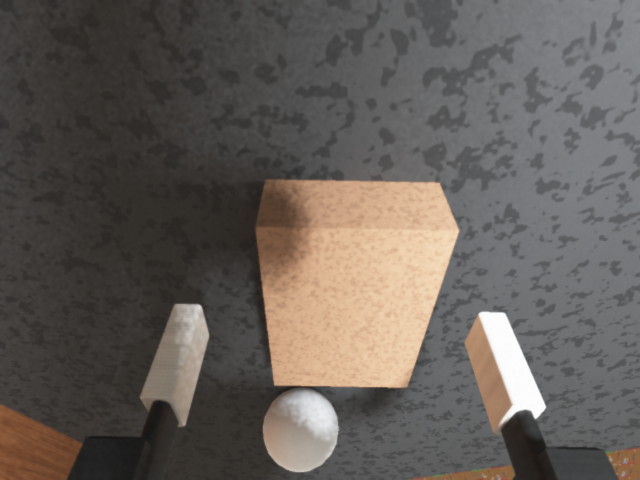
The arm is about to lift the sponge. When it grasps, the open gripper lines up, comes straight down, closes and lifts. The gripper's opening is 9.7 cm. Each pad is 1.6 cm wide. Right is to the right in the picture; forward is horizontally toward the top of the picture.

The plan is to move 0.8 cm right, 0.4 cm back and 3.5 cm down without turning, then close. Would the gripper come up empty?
No.

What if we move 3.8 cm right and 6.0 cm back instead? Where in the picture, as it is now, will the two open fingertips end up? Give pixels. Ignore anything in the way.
[312, 400] and [518, 405]

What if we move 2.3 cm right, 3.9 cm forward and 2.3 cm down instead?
[267, 194] and [547, 204]

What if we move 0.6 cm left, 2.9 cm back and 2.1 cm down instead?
[215, 320] and [428, 326]

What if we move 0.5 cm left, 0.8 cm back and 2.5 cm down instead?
[210, 285] and [437, 291]

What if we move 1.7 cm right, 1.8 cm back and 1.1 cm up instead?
[254, 374] and [512, 381]
